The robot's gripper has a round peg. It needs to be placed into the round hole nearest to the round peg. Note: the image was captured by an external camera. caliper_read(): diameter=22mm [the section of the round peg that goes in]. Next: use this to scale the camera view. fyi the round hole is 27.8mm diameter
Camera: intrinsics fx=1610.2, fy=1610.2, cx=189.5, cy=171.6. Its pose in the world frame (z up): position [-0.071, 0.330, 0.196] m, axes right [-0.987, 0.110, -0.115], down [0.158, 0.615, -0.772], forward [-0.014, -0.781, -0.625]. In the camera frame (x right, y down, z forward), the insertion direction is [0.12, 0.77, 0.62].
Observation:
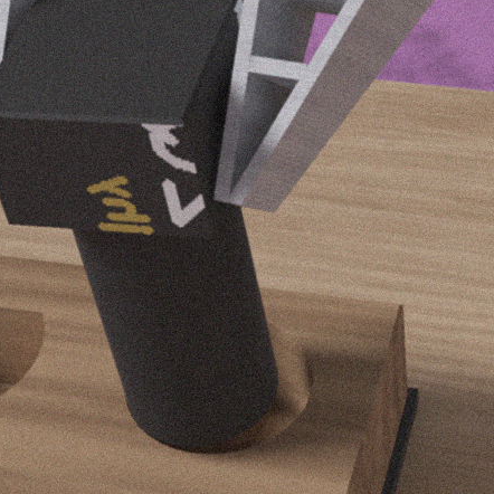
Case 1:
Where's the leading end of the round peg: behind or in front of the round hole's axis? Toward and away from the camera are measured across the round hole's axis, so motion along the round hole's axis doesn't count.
In front

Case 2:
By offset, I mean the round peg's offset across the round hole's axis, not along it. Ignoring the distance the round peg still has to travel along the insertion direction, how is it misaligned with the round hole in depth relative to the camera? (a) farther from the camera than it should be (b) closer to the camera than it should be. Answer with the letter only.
b

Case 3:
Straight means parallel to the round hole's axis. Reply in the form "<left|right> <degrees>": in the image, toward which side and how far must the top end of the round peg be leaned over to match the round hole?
right 4.2

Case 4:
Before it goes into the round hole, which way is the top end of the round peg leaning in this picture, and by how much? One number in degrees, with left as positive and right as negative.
4.2°

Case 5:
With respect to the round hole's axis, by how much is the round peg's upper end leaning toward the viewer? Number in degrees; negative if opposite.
2.0

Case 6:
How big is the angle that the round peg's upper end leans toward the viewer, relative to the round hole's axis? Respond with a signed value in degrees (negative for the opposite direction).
2.0

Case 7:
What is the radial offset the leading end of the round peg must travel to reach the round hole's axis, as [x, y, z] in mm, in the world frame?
[-2.4, -3.9, 0.0]

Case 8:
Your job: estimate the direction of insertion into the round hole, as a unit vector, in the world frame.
[0.00, 0.00, -1.00]

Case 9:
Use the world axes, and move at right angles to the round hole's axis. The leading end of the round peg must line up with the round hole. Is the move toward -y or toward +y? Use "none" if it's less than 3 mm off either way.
-y
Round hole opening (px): (218, 381)
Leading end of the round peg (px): (202, 385)
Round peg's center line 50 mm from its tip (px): (131, 122)
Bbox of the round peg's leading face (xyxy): [128, 328, 278, 446]
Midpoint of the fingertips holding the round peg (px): (117, 180)
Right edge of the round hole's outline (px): (311, 367)
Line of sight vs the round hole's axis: 43.8°
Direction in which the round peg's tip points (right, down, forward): [0.18, 0.74, 0.65]
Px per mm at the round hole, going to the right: 6.8
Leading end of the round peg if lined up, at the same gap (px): (215, 364)
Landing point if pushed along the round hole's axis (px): (205, 403)
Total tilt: 4.6°
